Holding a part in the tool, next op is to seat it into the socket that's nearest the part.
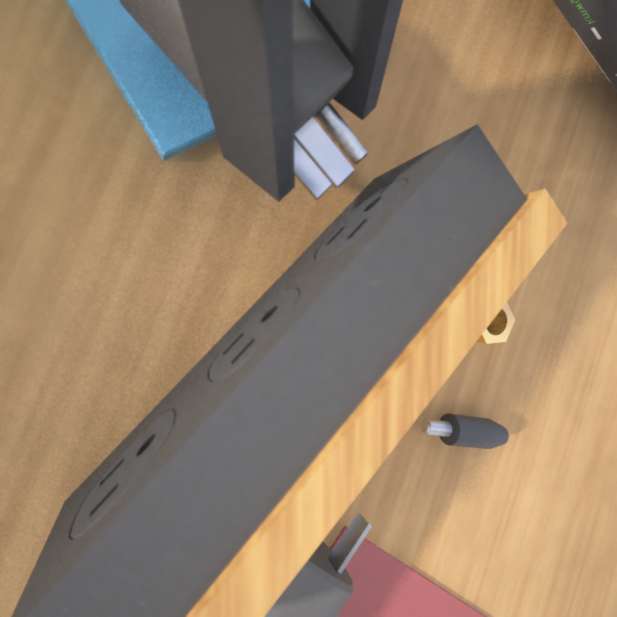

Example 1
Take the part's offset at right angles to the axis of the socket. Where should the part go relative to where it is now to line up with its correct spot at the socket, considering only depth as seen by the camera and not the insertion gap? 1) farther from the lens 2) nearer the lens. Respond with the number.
2

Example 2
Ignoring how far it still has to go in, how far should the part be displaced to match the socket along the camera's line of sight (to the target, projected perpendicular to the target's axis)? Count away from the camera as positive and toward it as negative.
-2.9 mm

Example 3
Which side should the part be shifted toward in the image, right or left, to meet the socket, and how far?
Left, 5.1 mm

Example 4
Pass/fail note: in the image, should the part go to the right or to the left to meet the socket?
To the left

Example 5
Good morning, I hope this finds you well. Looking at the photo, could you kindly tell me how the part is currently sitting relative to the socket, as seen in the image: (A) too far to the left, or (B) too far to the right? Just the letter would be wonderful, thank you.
B
